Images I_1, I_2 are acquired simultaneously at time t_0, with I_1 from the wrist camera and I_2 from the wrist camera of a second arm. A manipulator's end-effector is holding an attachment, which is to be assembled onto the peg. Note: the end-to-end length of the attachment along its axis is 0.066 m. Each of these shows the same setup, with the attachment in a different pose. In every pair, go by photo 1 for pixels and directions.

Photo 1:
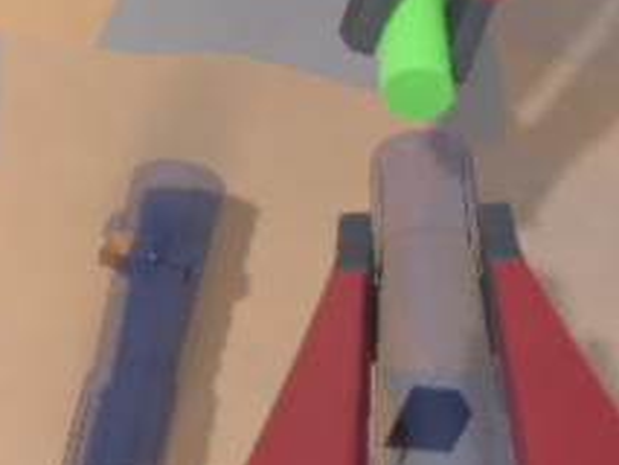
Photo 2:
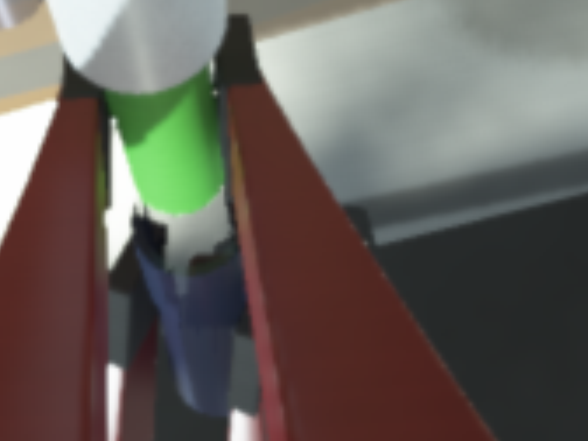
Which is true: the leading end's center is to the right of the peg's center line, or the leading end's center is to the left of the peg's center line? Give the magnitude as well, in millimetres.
0 mm
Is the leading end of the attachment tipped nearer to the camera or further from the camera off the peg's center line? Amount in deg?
0°
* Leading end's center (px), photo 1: x=421, y=163
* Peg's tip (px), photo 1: x=416, y=93
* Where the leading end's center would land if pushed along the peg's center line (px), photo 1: x=416, y=93
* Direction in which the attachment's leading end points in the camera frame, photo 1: [-0.06, -0.69, 0.72]

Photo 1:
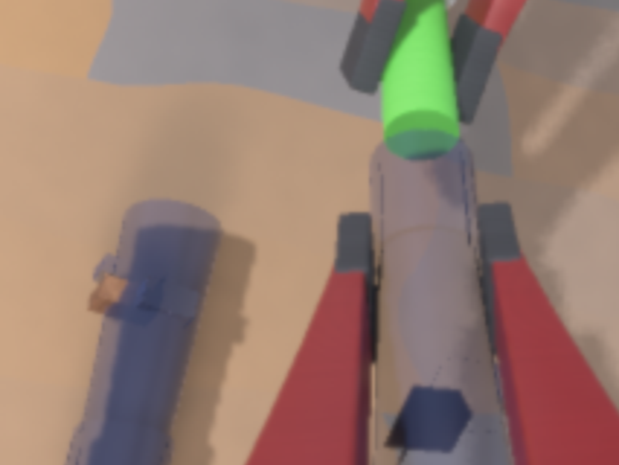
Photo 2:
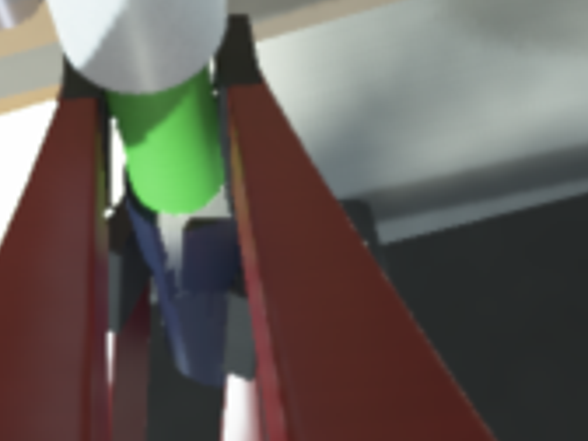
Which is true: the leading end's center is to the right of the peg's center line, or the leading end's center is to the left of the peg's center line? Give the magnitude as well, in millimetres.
0 mm
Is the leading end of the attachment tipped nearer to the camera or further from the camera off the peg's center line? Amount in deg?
0°
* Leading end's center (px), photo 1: x=421, y=163
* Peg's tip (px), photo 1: x=421, y=135
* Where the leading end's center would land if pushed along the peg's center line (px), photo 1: x=419, y=142
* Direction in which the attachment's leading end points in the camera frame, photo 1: [-0.06, -0.69, 0.72]

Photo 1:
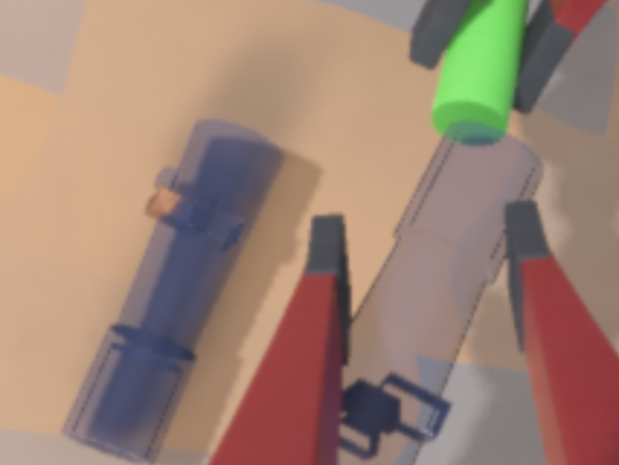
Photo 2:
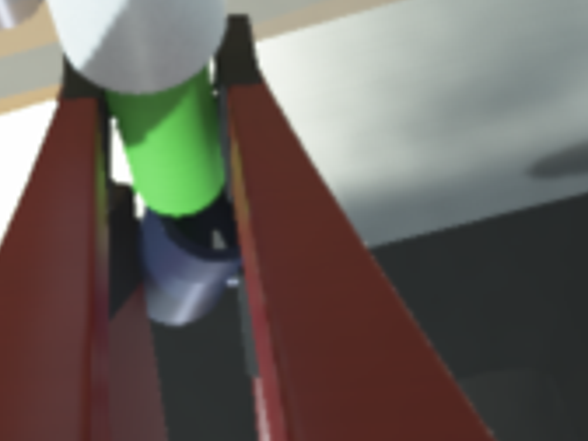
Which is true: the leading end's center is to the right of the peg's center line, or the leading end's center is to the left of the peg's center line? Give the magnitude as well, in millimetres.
Right, 5 mm
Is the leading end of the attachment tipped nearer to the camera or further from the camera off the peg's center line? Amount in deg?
Nearer, 10°
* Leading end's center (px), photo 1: x=495, y=150
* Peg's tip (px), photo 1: x=469, y=123
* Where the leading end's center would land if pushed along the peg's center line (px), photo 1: x=499, y=127
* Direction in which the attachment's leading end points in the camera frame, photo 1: [0.42, -0.79, 0.44]

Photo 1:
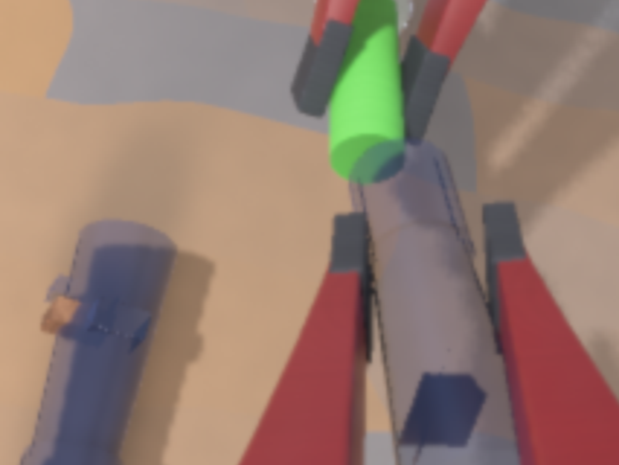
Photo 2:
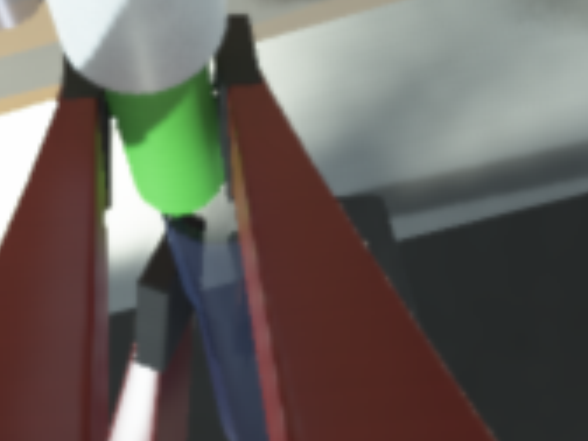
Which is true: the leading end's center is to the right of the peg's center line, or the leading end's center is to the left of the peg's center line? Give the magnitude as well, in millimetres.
Right, 6 mm
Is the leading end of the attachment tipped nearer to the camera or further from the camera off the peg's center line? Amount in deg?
Further, 8°
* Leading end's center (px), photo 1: x=399, y=177
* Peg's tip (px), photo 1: x=367, y=159
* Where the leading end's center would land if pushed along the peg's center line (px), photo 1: x=398, y=160
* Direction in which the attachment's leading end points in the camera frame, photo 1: [-0.18, -0.57, 0.80]
